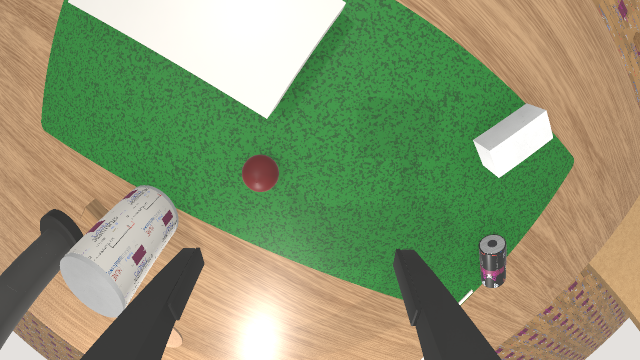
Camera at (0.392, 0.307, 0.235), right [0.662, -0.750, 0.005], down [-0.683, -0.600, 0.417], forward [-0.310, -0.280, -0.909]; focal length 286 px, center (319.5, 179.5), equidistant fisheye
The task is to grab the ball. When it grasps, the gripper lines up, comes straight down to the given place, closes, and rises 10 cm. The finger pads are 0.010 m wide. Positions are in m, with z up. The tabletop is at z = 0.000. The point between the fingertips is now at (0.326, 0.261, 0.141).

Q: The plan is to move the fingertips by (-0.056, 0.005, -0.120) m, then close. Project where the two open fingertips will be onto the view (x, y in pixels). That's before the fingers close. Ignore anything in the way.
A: (214, 201) and (309, 201)

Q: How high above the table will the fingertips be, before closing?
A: 0.021 m

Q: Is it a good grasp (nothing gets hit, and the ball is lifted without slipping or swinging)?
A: No

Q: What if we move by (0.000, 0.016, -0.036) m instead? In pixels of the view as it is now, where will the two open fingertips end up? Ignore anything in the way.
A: (200, 196) and (358, 196)

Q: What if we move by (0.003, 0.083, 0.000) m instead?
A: (71, 139) and (239, 126)

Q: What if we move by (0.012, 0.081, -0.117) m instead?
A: (184, 88) and (290, 81)

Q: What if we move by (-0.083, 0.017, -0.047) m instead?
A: (156, 262) and (266, 271)
